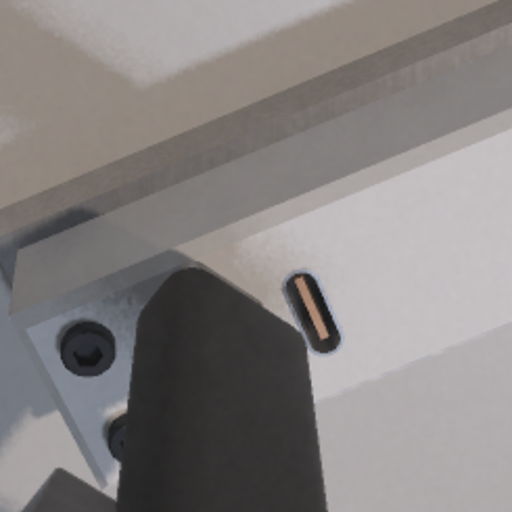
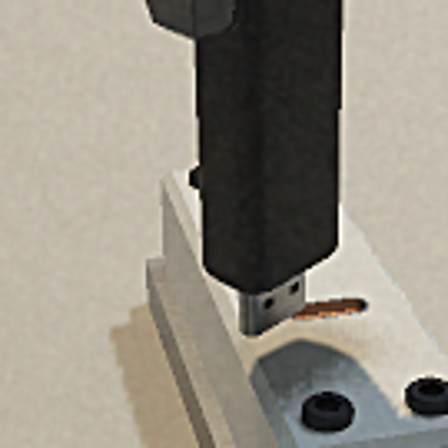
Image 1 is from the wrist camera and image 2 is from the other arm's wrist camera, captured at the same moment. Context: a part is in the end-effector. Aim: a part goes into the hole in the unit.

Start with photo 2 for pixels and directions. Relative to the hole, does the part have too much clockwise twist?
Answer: No.
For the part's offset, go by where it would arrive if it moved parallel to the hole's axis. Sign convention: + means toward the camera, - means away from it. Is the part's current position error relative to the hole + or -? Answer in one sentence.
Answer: The error is +.
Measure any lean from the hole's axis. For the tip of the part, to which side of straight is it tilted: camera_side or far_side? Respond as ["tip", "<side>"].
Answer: ["tip", "far_side"]
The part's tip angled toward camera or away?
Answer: away
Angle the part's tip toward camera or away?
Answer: toward
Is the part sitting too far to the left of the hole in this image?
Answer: Yes
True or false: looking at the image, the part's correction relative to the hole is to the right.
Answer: True
